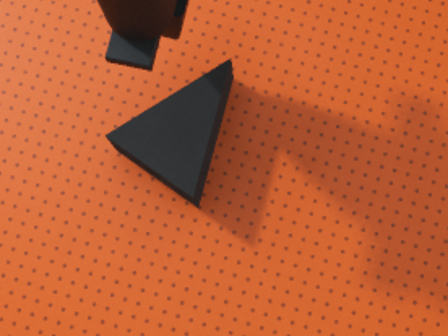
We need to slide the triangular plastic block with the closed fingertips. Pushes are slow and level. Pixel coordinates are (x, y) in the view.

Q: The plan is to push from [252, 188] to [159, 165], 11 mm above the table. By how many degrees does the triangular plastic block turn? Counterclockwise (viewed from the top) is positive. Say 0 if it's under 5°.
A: -32
